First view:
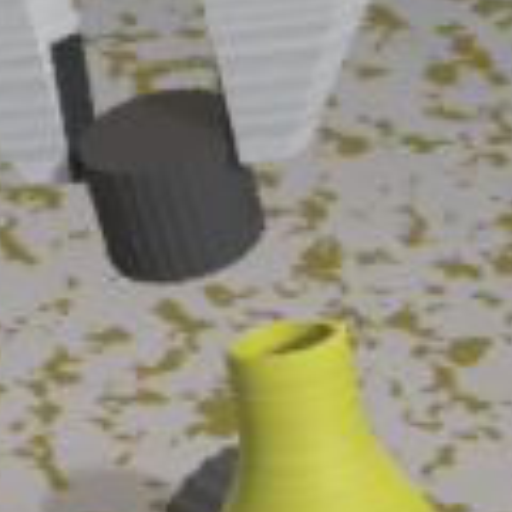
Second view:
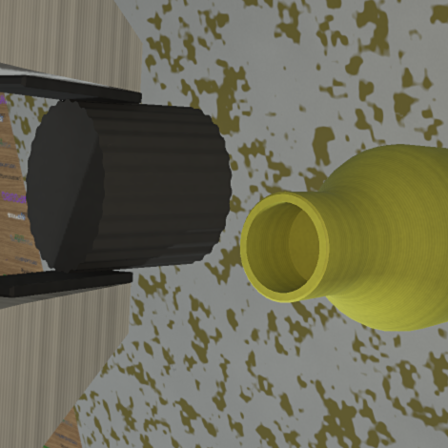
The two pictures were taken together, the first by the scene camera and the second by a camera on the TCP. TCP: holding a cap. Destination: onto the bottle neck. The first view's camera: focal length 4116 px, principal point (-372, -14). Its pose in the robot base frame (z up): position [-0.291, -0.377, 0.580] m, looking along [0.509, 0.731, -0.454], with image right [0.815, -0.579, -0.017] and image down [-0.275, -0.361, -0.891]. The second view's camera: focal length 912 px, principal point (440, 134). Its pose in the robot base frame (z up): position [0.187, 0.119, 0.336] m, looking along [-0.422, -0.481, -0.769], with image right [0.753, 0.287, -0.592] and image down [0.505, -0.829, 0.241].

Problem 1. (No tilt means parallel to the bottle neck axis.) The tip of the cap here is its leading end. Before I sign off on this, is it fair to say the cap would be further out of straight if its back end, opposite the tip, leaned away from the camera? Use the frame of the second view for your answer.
Yes
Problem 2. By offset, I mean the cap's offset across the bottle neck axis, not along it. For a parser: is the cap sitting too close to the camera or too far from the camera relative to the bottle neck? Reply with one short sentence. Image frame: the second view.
It is too far from the camera.
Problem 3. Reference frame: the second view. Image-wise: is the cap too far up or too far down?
Too far up
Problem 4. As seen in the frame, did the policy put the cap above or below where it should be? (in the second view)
Above
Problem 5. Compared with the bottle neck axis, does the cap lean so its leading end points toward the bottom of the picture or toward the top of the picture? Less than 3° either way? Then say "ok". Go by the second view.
ok
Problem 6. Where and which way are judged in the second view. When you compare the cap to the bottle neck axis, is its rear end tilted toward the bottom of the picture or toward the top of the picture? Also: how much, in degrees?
0.0°
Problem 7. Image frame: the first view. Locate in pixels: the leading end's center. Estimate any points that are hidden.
(187, 239)
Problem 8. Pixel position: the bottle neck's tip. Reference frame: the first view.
(284, 338)
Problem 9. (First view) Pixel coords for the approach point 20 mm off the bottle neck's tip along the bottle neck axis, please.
(260, 217)
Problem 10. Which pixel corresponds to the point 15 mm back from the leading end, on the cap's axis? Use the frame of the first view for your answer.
(163, 159)
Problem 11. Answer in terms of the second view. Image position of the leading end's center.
(186, 185)
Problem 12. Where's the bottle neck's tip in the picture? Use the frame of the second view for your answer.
(282, 247)
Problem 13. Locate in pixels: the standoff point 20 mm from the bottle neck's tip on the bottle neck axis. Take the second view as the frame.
(203, 254)
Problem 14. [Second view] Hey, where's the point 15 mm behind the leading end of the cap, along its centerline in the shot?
(97, 185)
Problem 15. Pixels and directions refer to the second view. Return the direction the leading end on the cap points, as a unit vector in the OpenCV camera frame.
[0.68, 0.03, 0.73]
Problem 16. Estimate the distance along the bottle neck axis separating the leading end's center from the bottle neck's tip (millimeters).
18.9
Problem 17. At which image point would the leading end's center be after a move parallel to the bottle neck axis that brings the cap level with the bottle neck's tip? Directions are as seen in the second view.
(261, 185)
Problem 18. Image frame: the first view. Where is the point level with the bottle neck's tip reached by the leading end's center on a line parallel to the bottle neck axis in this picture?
(210, 353)
